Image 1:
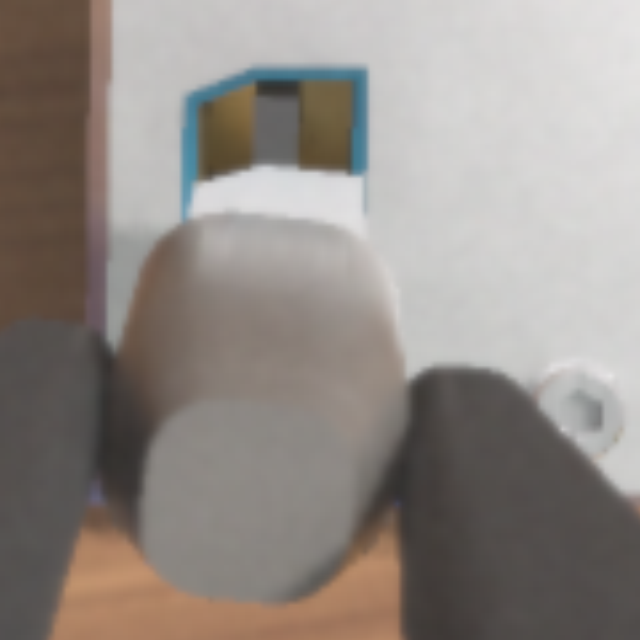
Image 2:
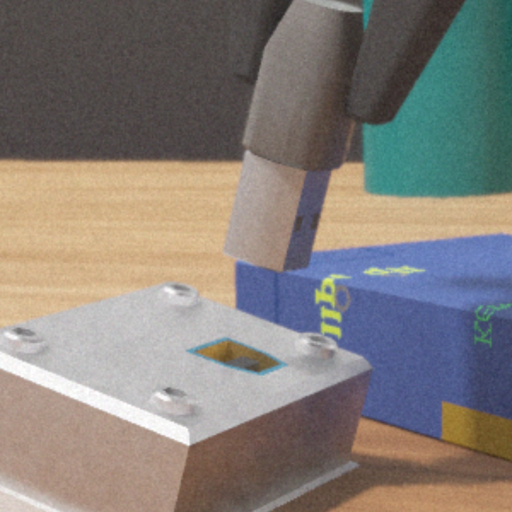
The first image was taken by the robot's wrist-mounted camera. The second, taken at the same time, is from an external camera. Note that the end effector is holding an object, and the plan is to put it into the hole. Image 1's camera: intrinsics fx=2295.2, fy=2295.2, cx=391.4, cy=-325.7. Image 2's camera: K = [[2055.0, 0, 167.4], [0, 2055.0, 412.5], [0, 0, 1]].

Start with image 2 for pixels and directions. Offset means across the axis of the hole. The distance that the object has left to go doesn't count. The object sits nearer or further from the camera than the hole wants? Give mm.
Further, 1 mm.
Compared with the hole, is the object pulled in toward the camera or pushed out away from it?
Pushed out
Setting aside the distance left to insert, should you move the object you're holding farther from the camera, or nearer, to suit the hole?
Nearer
